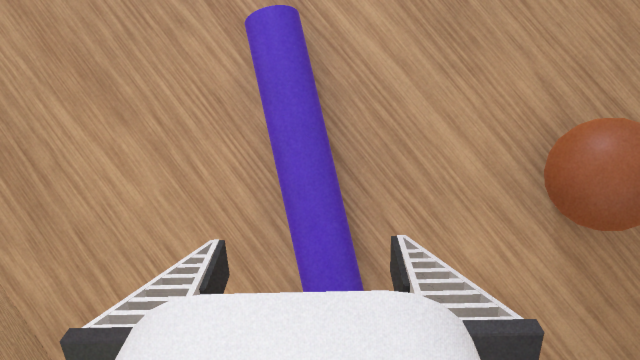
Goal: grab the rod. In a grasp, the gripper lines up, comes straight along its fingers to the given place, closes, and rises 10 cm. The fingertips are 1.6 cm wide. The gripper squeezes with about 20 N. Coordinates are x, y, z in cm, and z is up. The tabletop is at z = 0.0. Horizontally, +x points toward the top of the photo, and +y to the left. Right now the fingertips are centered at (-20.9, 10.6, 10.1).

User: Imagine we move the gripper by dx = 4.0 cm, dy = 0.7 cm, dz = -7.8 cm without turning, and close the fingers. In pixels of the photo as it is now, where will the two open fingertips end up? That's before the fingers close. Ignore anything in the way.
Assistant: (249, 176) and (359, 173)

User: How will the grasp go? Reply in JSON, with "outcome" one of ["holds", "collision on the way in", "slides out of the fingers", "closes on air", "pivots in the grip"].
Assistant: {"outcome": "holds"}
